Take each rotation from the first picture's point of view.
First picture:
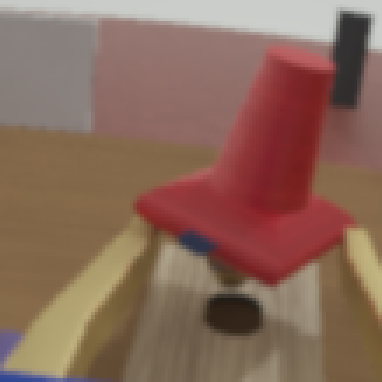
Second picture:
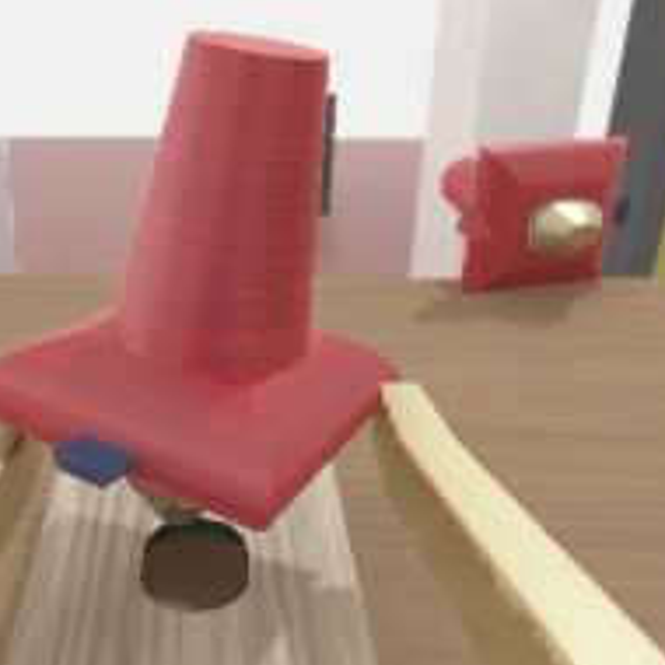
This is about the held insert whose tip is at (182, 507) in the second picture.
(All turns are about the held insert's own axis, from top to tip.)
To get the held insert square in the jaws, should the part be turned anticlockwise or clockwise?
Anticlockwise
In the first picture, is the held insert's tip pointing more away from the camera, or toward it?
Away
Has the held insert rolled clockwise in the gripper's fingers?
Yes
